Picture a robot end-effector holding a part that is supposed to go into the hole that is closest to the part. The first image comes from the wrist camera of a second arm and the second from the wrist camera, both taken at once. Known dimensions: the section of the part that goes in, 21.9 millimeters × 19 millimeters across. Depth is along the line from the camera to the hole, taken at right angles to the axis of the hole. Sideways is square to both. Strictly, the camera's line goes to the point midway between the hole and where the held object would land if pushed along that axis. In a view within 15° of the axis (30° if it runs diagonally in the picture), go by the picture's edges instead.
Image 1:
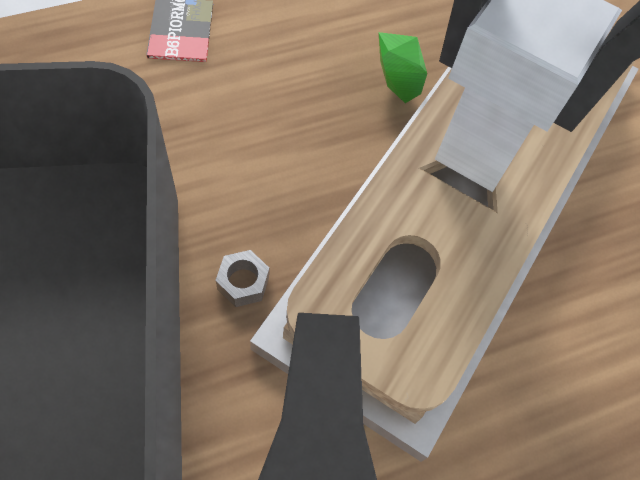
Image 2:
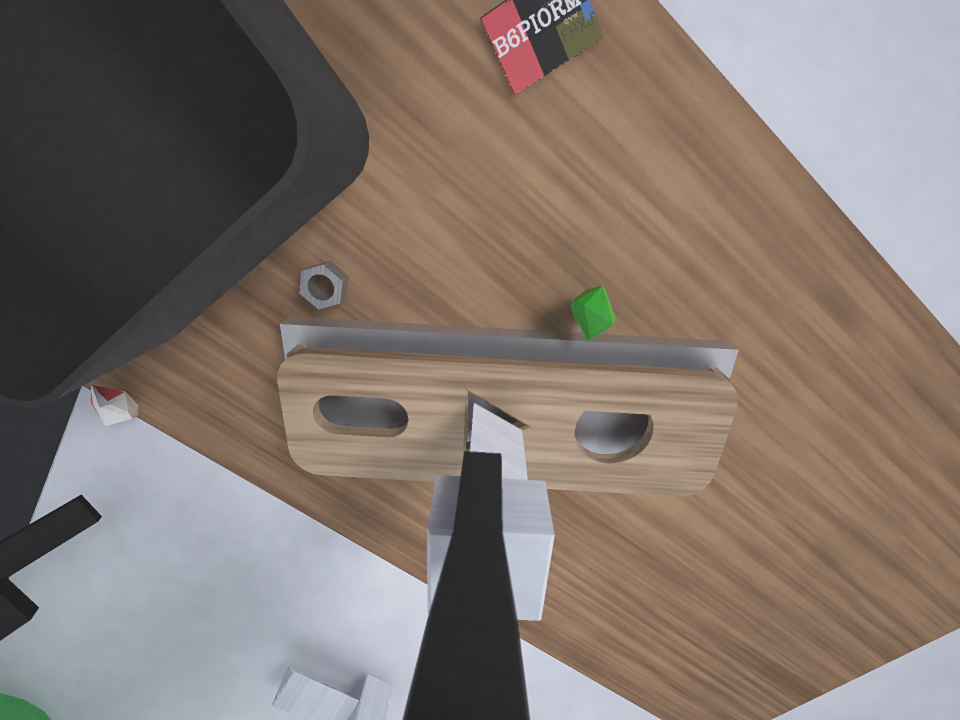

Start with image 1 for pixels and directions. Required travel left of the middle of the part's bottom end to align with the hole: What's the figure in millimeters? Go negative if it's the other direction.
-1
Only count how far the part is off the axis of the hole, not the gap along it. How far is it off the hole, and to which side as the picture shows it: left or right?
1 mm to the left
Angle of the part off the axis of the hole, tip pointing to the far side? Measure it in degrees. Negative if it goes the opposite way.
-1
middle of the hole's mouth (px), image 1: (469, 172)
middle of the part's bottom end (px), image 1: (471, 163)
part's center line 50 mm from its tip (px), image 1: (523, 62)
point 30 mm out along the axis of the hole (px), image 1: (496, 120)
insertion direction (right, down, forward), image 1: [-0.07, 0.43, 0.90]
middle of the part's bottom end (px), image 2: (489, 427)
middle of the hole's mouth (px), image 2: (486, 424)
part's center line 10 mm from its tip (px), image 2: (489, 442)
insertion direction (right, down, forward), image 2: [0.04, -0.41, 0.91]
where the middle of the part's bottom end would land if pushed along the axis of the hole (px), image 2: (489, 422)
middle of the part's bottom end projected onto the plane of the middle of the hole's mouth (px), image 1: (468, 168)
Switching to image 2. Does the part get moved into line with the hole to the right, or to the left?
left
